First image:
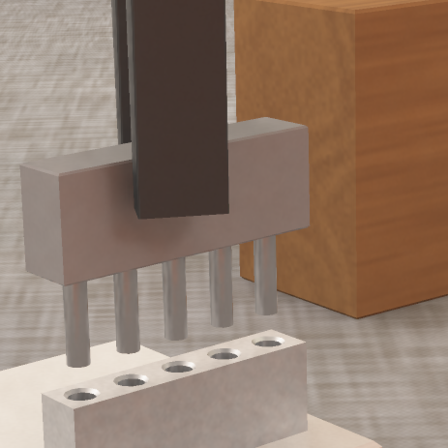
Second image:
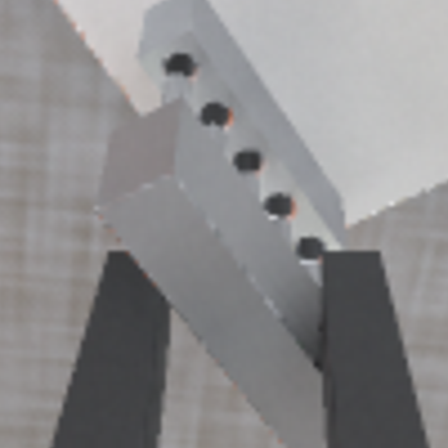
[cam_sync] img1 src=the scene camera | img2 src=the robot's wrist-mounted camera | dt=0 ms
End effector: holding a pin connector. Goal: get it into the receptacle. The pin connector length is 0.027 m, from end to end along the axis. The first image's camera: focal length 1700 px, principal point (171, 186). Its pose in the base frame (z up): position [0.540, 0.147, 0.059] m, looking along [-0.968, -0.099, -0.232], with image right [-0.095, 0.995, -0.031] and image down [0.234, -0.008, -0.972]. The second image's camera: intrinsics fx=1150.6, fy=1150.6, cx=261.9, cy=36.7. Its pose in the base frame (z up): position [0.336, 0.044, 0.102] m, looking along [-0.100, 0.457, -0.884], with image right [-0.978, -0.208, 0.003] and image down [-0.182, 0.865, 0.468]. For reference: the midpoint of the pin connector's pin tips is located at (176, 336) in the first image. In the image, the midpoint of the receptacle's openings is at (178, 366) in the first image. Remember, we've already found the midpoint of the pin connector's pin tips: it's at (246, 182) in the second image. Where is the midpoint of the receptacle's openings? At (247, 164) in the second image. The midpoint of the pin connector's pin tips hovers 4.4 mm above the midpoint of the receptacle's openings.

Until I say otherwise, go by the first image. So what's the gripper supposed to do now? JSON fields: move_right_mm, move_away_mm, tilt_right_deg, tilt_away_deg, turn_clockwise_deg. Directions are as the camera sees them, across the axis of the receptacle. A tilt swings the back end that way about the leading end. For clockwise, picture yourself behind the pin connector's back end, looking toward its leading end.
{"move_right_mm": 0.2, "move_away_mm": 0.1, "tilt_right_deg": 0, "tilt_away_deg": 0, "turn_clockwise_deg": 0}

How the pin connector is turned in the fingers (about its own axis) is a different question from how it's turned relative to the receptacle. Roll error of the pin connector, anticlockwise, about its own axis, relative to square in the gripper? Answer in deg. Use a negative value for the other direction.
30.4
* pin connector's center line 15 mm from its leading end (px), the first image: (172, 230)
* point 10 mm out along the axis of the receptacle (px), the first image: (176, 296)
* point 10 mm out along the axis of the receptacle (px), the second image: (247, 211)
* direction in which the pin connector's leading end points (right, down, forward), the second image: [0.00, -0.46, 0.89]
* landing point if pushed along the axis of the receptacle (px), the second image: (247, 162)
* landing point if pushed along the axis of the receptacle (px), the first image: (177, 367)
